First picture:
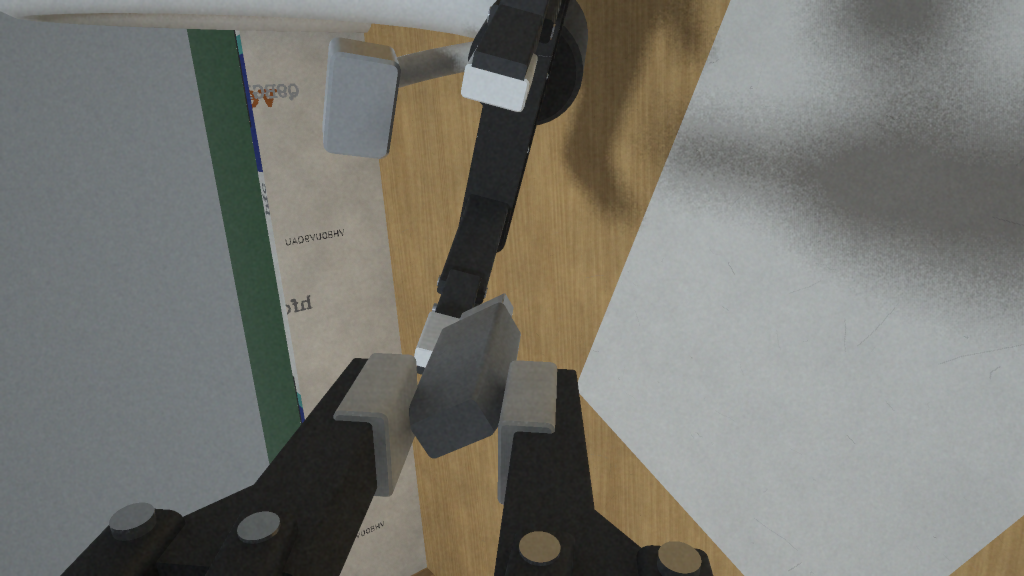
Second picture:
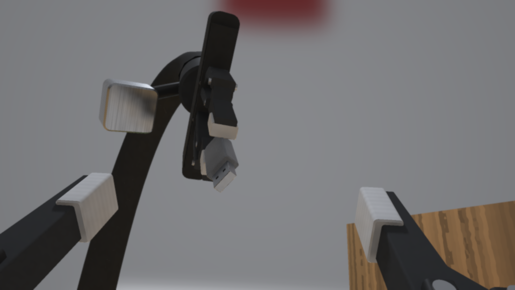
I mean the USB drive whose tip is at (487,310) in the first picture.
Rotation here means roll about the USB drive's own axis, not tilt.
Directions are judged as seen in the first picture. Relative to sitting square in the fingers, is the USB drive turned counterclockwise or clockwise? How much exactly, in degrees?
Counterclockwise, 29.3 degrees
